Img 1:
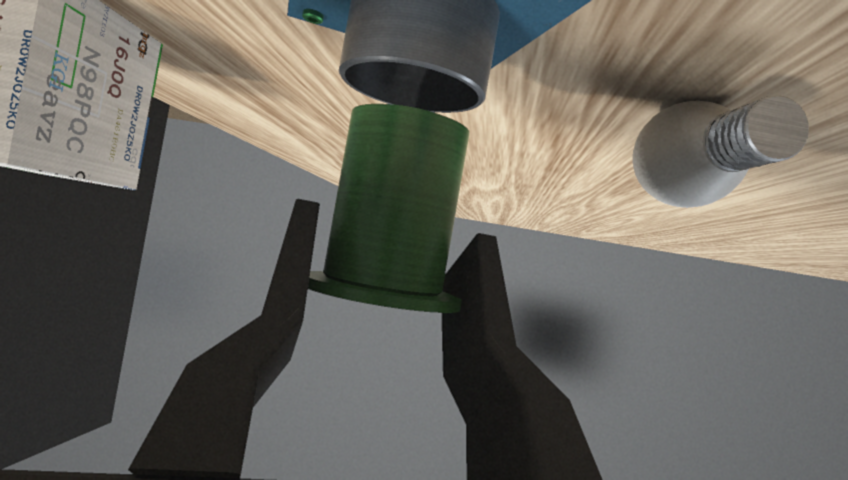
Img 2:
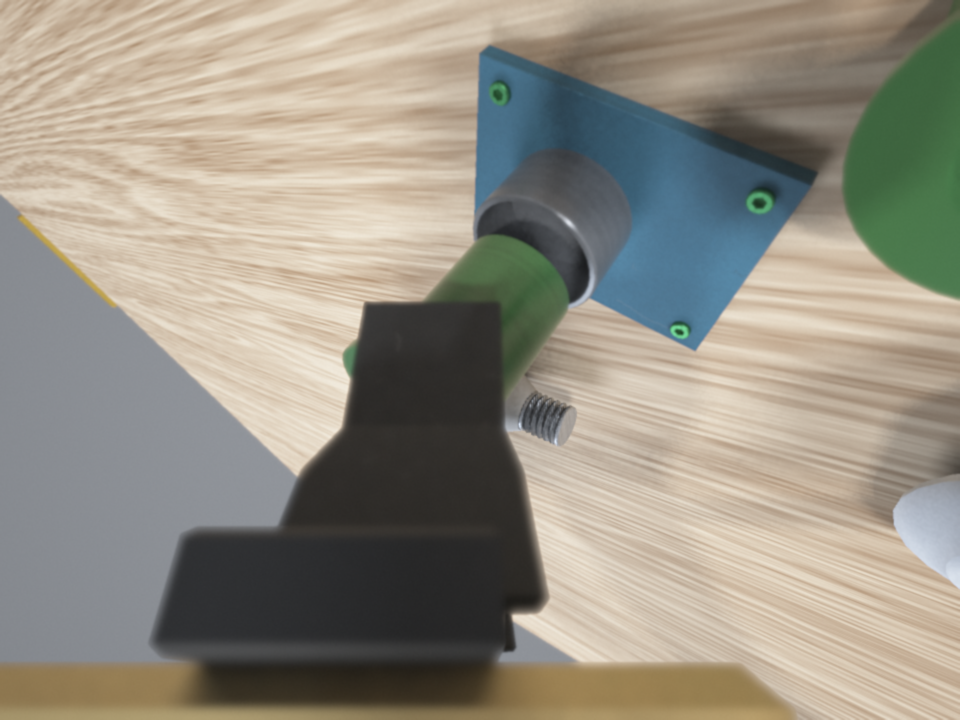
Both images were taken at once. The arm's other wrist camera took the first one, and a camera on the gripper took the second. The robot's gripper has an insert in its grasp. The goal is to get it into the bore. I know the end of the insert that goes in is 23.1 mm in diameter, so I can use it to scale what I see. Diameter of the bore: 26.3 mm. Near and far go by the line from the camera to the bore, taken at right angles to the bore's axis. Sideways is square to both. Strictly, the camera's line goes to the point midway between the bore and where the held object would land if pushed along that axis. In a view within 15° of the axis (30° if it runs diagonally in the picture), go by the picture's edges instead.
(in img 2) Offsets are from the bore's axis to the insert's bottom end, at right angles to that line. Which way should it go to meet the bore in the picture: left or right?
Left
